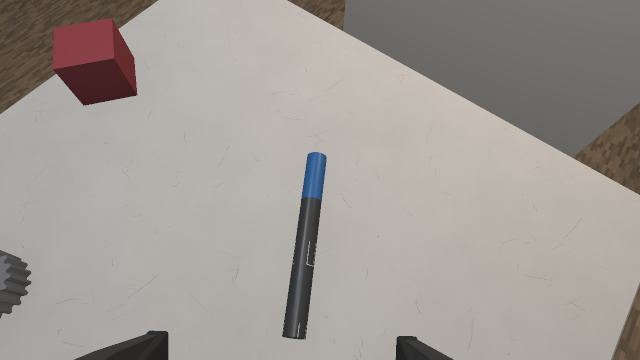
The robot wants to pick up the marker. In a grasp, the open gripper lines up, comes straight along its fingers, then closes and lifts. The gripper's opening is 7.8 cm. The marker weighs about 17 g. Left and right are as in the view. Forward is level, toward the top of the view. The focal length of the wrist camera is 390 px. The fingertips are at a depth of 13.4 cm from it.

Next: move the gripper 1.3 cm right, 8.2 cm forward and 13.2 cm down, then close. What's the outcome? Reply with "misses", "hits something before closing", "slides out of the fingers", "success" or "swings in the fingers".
success

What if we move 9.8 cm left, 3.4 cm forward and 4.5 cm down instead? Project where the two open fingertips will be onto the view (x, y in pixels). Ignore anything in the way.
(5, 275) and (168, 279)

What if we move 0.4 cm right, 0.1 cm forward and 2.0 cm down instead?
(194, 348) and (395, 352)
